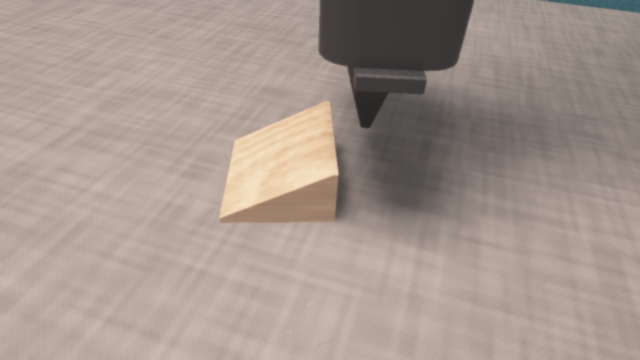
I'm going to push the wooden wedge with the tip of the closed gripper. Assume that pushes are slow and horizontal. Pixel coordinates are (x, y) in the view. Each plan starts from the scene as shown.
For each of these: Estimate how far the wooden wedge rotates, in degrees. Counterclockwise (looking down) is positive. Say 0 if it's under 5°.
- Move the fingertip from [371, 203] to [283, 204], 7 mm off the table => -38
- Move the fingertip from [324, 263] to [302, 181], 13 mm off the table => 0
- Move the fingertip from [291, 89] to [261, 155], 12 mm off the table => 27
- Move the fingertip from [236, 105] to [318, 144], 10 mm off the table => -27
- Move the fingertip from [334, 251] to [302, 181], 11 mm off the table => 0
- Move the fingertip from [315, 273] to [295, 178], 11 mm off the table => 0
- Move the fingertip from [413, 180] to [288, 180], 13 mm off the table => -31
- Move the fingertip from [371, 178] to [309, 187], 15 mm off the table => -22
